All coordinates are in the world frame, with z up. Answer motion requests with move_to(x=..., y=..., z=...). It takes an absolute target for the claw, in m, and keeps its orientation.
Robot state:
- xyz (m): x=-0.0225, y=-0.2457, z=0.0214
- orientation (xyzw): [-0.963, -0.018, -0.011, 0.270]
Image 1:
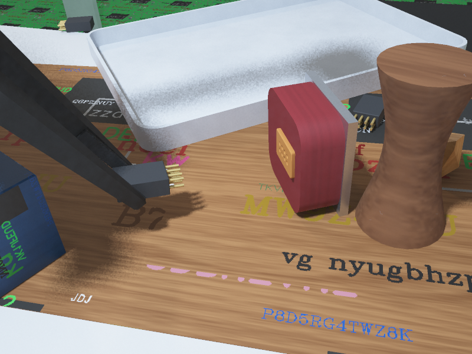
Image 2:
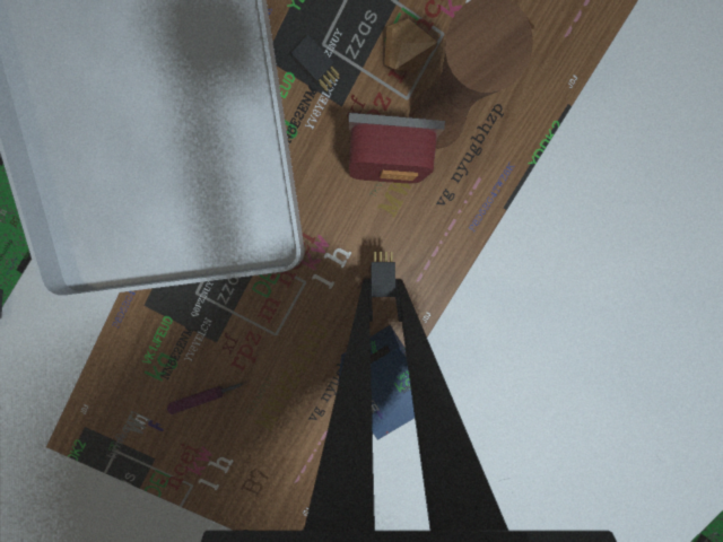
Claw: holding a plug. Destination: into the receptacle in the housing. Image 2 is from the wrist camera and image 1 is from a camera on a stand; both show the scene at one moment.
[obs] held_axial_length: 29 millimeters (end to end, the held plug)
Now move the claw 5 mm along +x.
move_to(x=-0.0175, y=-0.2457, z=0.0214)
